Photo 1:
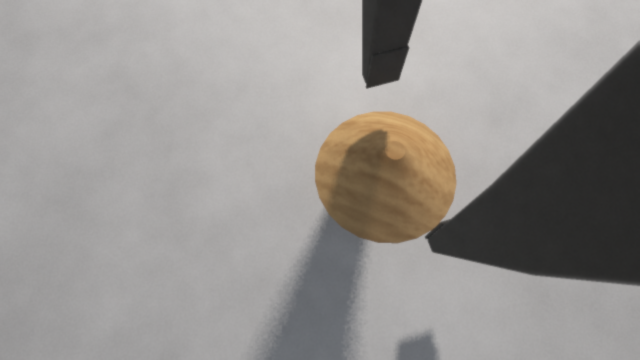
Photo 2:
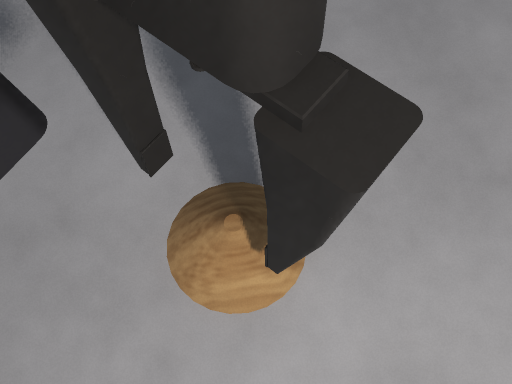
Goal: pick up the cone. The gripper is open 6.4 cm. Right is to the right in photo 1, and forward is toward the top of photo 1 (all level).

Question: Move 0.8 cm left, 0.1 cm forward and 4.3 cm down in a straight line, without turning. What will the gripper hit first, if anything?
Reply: The cone
